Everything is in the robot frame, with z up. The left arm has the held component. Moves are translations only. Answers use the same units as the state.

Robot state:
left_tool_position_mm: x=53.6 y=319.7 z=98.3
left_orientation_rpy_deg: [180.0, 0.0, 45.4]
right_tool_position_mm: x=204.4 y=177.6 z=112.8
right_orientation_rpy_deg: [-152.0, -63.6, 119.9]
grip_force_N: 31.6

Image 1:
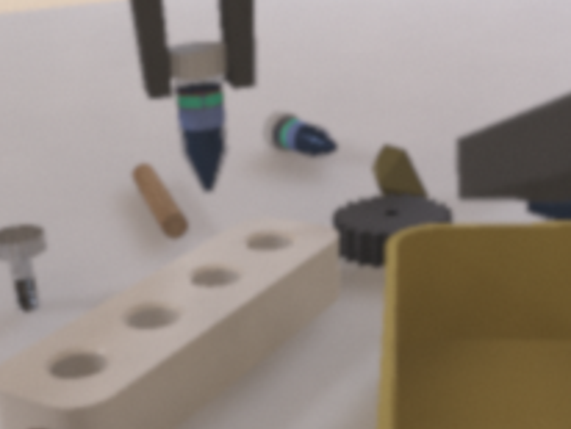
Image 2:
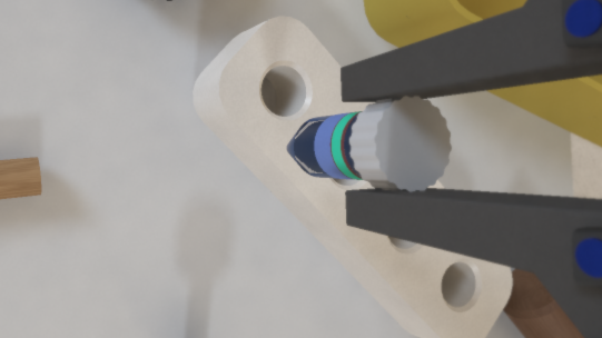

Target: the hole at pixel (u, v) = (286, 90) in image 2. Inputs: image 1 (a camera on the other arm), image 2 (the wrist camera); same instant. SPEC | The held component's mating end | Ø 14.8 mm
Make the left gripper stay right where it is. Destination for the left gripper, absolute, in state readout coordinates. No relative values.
x=53.6 y=319.7 z=98.3

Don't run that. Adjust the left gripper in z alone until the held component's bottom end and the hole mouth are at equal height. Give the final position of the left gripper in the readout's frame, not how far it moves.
x=53.6 y=319.7 z=81.9
